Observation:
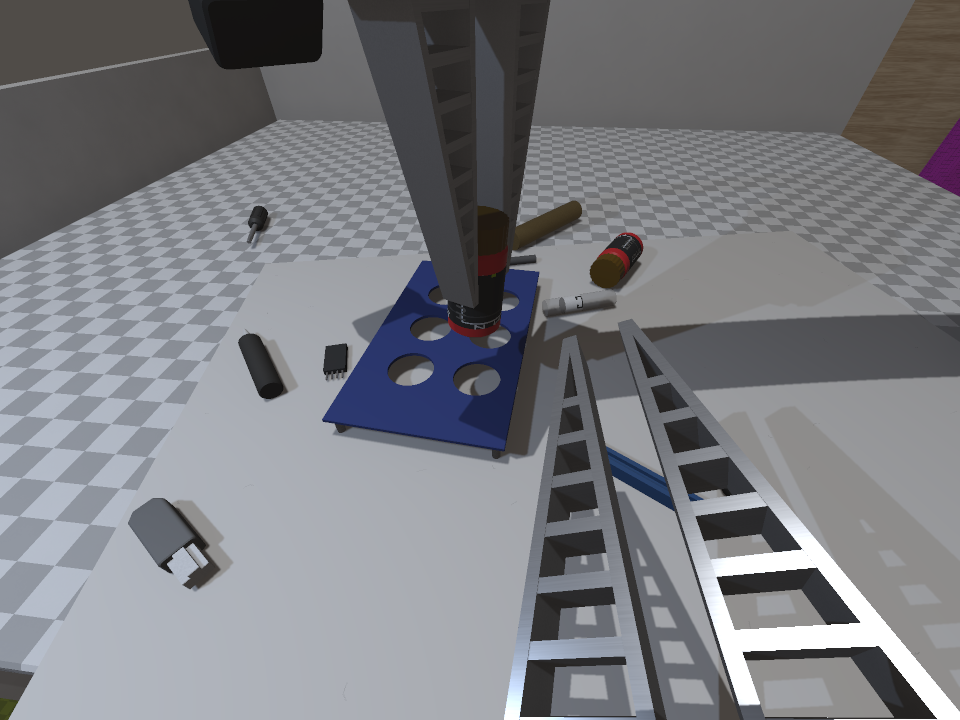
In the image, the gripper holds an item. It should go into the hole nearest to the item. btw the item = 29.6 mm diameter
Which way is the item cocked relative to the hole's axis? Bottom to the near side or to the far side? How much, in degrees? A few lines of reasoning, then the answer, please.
Bottom at (474, 323)
50 mm back along its center line: (478, 239)
If it were straight, that would be at (470, 240)
The difference has a component of 0.7 px to the far side
At about 0.97 px/mm, that's 0.7 / 0.97 = 0.7 mm
Its upper end leans asin(0.7 / 50) = 1° that way, so its bottom points to the near side
Answer: 1° to the near side
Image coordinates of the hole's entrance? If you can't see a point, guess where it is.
(476, 377)
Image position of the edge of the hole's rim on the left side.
(453, 378)
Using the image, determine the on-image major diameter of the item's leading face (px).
45
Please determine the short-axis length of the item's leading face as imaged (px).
27
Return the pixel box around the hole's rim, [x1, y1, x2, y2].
[453, 361, 500, 395]
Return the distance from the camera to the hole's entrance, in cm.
25.3 cm
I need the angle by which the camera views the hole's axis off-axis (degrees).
44
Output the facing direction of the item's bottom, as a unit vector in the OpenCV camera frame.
[-0.07, 0.73, 0.68]
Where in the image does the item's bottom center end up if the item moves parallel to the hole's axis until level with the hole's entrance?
(476, 377)
